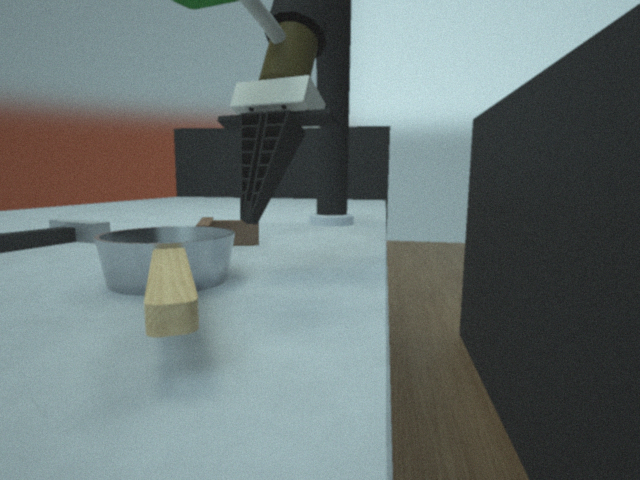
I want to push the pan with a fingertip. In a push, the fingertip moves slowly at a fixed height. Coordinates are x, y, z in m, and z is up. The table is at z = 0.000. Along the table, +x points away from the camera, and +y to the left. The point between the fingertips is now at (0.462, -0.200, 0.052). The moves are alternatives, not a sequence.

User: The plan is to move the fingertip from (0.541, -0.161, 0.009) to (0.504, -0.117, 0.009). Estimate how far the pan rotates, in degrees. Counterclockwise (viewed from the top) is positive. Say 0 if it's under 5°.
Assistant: 16

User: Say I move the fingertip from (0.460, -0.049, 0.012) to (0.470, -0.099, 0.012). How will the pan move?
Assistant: It slides, and turns clockwise by about 25° (seen from above).

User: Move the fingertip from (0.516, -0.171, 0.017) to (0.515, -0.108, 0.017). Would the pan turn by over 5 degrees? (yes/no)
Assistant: yes

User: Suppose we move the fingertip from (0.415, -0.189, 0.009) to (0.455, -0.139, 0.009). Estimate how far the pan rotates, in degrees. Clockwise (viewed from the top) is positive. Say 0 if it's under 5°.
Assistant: -32

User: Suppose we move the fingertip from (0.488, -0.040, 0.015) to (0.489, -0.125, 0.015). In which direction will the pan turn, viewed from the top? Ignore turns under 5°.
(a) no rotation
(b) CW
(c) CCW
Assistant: b

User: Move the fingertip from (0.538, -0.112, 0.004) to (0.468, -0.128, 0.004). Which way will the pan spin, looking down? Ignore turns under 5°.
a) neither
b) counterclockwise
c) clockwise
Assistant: a

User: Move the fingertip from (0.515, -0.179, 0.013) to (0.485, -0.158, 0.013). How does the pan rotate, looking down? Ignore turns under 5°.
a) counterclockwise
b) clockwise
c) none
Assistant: c

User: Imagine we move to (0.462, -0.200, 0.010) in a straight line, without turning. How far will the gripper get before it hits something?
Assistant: All the way

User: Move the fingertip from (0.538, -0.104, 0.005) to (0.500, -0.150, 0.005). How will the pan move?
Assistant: It slides, and turns clockwise by about 20° (seen from above).

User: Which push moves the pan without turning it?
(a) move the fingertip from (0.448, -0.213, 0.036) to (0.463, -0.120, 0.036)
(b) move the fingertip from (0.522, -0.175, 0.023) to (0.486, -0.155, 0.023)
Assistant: (b)

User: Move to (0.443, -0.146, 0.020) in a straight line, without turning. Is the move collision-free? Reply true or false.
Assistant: false
